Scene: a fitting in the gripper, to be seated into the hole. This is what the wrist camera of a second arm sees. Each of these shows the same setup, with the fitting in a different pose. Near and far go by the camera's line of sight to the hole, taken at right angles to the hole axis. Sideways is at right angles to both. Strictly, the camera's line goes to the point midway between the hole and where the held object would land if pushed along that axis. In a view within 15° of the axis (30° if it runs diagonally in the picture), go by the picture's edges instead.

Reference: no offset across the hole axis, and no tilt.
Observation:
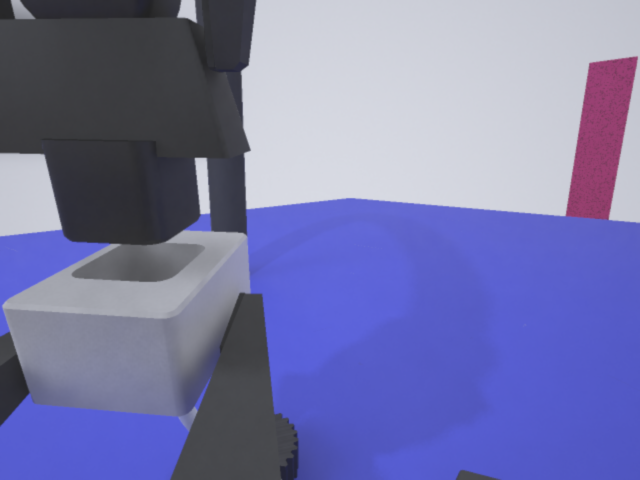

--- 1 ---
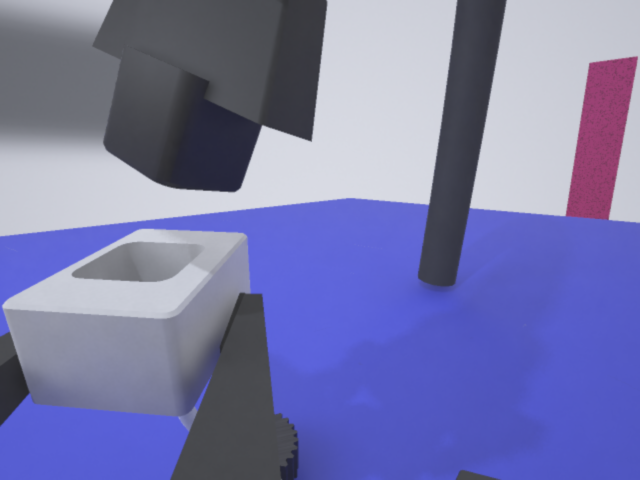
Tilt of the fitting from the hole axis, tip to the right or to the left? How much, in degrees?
Left, 20 degrees
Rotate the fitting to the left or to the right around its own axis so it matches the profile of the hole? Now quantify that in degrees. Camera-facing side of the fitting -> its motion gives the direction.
Right, 26 degrees
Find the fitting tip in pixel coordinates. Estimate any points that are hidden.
(175, 170)

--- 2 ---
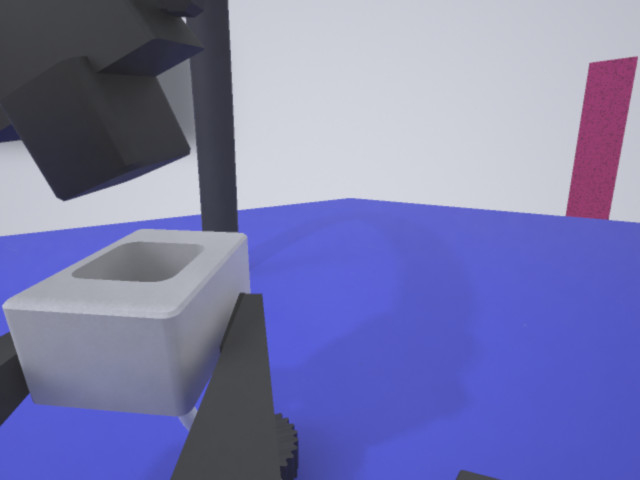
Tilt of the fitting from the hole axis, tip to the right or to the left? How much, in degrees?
Right, 18 degrees
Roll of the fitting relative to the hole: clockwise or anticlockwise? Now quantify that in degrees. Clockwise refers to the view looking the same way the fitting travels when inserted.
Clockwise, 8 degrees
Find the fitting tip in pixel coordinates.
(131, 176)

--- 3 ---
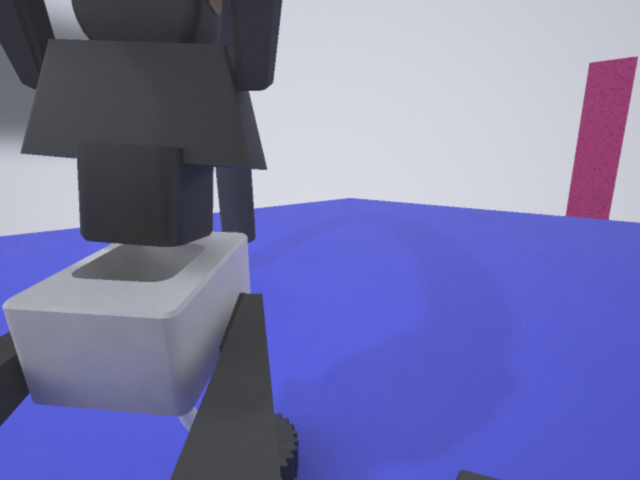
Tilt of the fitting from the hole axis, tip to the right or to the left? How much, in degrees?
Left, 7 degrees
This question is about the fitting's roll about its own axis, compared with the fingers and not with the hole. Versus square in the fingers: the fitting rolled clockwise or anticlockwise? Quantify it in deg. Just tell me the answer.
0 degrees
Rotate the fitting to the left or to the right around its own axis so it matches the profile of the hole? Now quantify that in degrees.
0 degrees
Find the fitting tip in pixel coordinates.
(153, 236)

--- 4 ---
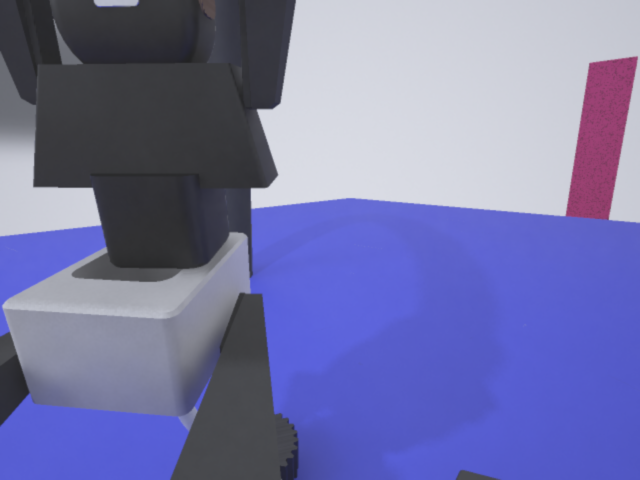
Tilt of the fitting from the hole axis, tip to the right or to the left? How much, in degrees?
Right, 1 degree
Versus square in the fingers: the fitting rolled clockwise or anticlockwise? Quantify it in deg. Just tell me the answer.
Anticlockwise, 3 degrees
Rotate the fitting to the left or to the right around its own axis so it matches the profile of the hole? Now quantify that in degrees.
Left, 3 degrees
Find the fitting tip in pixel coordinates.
(175, 249)

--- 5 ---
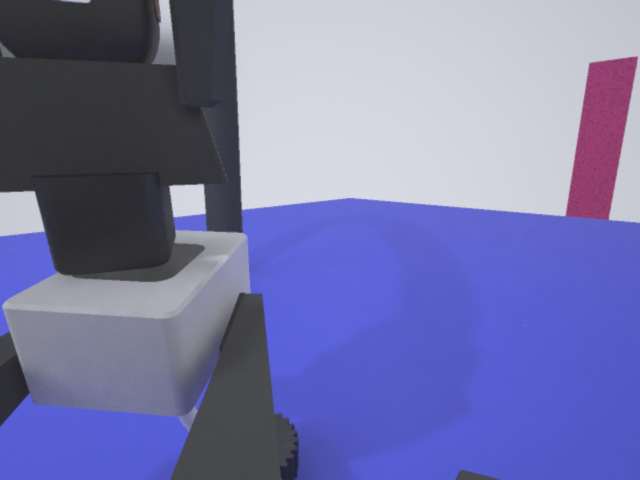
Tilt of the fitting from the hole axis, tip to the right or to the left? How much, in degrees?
0 degrees
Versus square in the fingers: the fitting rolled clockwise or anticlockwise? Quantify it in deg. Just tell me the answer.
Anticlockwise, 22 degrees
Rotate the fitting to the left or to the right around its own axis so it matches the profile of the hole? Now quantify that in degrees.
Left, 22 degrees
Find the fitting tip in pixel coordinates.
(123, 253)

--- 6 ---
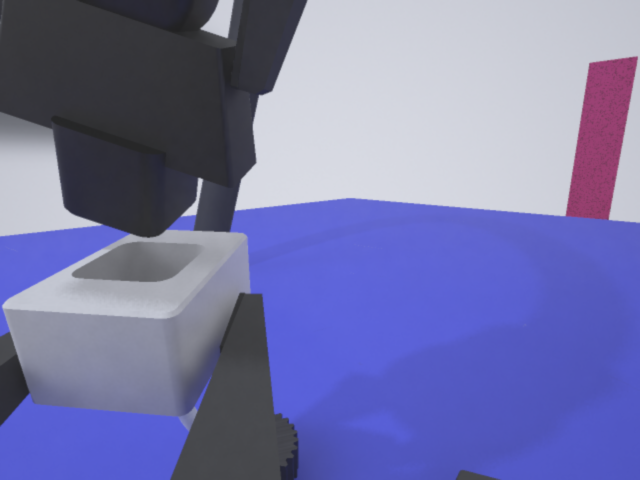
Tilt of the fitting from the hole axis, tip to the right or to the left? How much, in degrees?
Left, 6 degrees
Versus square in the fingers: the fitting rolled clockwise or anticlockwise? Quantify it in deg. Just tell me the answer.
Anticlockwise, 1 degree
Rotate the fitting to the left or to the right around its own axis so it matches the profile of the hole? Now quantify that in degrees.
Right, 2 degrees
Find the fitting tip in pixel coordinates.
(136, 204)

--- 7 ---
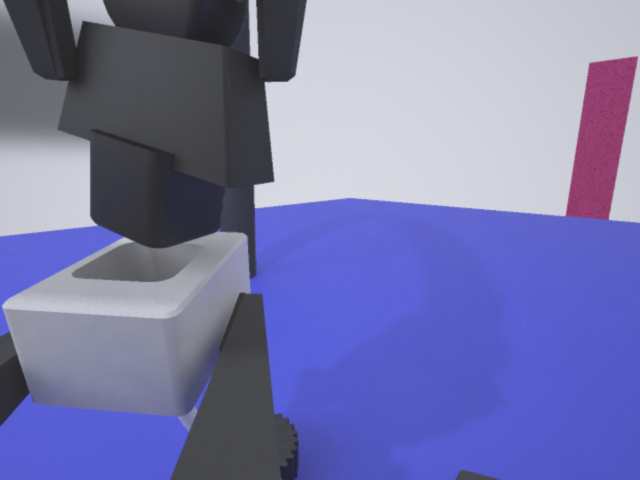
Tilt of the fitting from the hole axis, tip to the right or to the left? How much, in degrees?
Left, 10 degrees
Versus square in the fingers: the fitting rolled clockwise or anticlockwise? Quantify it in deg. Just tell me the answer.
Clockwise, 19 degrees
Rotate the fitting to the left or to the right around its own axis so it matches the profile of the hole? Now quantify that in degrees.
Right, 20 degrees
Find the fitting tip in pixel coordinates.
(159, 225)
